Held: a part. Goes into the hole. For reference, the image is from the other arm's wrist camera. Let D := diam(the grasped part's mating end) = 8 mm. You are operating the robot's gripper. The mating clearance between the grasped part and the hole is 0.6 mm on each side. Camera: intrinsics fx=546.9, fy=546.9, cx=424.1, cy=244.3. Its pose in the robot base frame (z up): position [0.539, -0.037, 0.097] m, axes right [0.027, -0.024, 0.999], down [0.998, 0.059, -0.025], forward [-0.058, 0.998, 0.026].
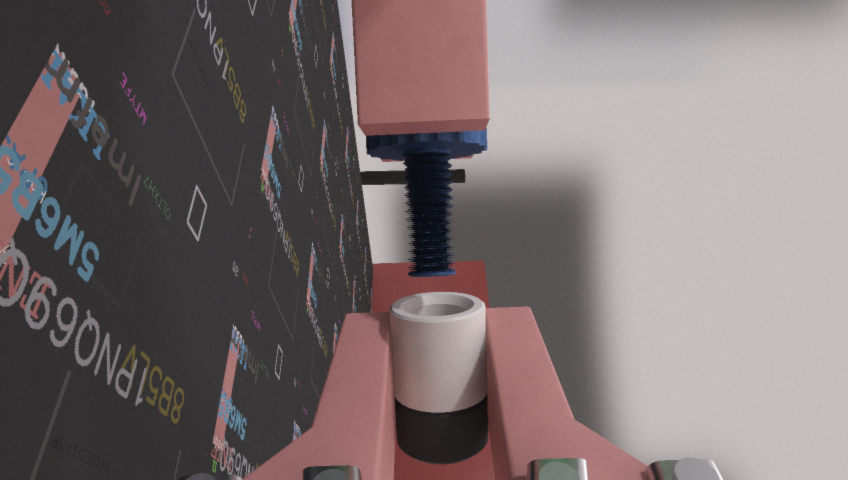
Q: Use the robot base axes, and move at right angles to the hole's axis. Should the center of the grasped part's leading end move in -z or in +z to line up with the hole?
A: +z
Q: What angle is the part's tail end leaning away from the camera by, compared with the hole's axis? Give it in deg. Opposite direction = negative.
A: +10
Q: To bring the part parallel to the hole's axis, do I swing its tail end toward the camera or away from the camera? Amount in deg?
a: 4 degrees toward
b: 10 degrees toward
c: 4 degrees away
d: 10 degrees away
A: b
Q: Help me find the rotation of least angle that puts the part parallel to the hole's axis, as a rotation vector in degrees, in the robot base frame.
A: [0, 0, 10]
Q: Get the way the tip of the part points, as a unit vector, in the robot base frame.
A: [1.00, 0.07, 0.01]
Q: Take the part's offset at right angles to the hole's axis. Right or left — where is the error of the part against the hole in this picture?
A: Left
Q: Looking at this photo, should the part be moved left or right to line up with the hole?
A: It should be moved right.
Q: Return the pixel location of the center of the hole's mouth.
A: (437, 304)
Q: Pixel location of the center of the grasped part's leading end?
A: (432, 275)
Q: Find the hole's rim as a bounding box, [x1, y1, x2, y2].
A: [408, 296, 465, 313]
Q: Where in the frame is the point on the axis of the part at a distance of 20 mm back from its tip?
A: (427, 149)
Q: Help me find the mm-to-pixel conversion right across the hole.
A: 6.2
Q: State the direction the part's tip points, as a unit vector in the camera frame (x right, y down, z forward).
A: [0.04, 1.00, 0.01]
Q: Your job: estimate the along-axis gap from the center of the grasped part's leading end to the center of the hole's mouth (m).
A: 0.0049 m
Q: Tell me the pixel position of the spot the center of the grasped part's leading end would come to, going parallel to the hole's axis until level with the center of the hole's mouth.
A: (433, 304)
